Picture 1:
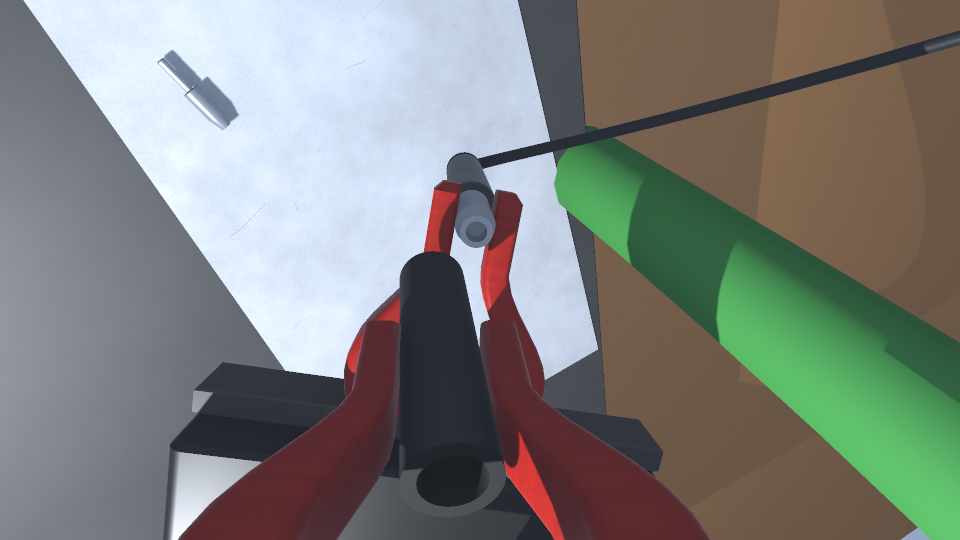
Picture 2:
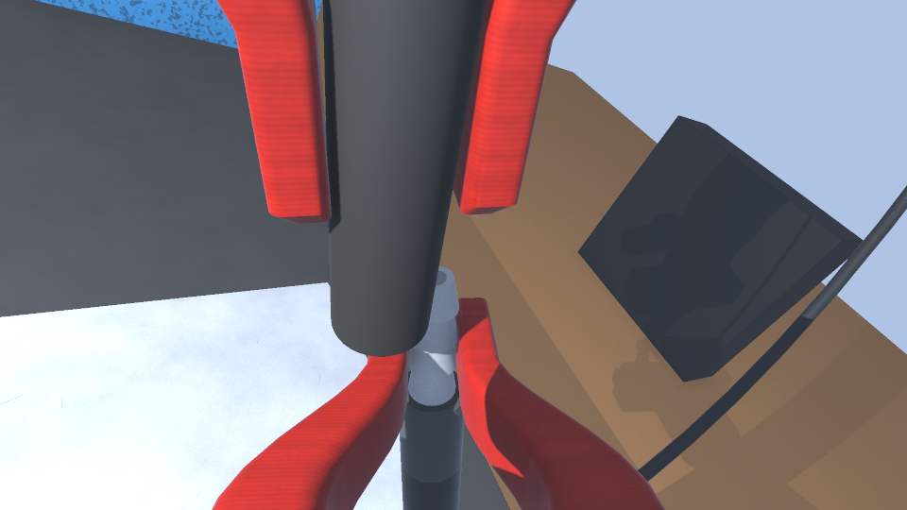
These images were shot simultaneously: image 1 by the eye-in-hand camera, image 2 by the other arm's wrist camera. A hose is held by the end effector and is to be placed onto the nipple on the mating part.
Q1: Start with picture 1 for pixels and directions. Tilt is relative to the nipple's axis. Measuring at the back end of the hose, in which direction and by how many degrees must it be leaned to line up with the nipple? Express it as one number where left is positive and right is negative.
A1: +4°
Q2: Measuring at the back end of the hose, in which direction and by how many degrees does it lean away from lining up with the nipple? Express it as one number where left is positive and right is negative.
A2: -4°
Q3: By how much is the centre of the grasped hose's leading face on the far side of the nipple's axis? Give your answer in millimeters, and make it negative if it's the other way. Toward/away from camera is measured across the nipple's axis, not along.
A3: 9.1
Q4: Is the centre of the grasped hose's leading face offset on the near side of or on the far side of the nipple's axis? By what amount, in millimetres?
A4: Far side, 9.1 mm
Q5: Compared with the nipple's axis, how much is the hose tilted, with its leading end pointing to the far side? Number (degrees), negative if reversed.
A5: -11
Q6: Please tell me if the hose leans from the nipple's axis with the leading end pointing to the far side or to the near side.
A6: Near side
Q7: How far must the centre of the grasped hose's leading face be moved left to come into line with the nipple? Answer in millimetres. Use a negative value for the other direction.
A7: -9.1
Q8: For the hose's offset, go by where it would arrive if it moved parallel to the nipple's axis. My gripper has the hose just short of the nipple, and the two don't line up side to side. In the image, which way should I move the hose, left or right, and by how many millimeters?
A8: Right, 9.1 mm
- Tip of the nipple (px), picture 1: (476, 231)
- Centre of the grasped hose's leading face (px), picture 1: (431, 279)
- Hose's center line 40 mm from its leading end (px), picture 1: (447, 425)
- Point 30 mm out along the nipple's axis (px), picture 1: (486, 282)
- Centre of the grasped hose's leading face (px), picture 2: (380, 317)
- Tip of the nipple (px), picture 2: (432, 277)
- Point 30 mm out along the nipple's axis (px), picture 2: (434, 73)
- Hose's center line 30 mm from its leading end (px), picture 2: (396, 108)
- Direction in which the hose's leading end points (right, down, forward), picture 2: [-0.14, 0.73, 0.67]
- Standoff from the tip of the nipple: 1.3 mm
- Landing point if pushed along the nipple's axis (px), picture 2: (381, 325)
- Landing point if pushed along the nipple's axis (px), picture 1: (432, 277)
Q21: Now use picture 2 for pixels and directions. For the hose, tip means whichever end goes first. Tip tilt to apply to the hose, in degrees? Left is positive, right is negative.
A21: -6°
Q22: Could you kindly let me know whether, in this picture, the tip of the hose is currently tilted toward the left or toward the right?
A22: The tip is tilted toward the left.
